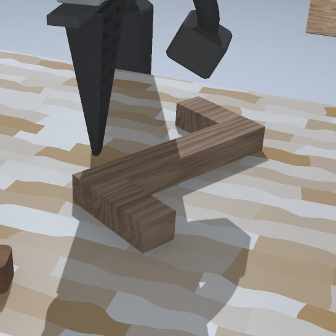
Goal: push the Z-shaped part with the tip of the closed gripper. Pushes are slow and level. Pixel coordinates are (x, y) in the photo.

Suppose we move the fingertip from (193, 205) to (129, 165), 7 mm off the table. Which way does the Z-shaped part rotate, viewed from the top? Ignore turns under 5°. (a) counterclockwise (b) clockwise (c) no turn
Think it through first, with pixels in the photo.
In the photo, it goes mostly left.
The center of mass is at (175, 161).
The push's line passes below the center of mass.
Pushing left, below the center of mass, turns it clockwise.
Answer: b
